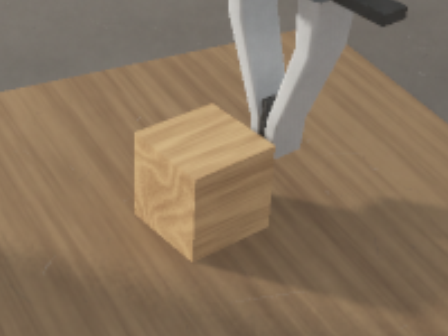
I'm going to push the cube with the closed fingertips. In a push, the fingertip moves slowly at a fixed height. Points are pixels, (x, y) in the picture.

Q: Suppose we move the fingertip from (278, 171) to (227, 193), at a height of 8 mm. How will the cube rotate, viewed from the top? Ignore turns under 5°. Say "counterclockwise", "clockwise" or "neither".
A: neither
